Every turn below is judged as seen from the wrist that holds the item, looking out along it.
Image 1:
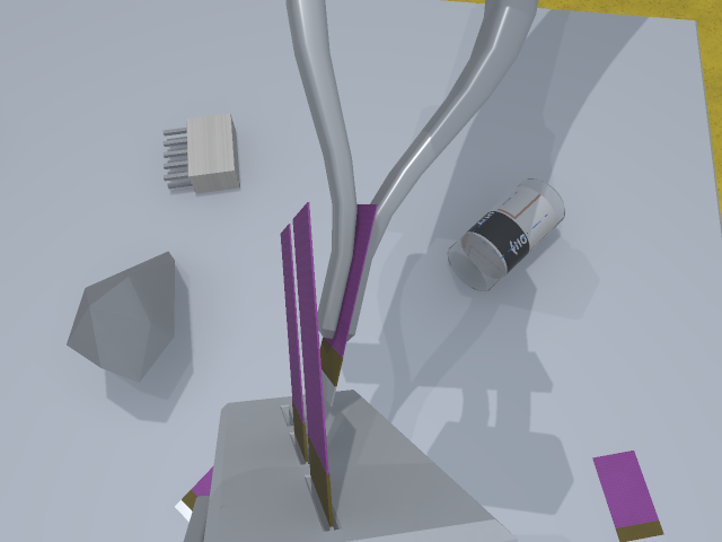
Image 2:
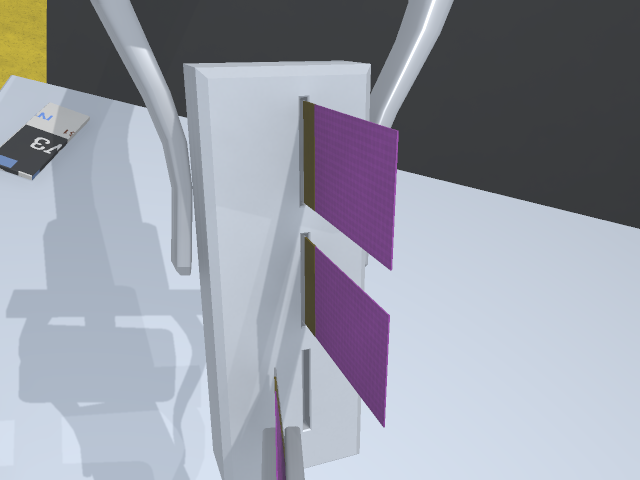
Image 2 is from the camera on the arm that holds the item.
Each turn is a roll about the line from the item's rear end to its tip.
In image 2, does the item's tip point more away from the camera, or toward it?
Away
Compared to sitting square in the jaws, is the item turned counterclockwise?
Yes
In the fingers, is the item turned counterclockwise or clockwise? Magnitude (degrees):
Counterclockwise, 4.4°
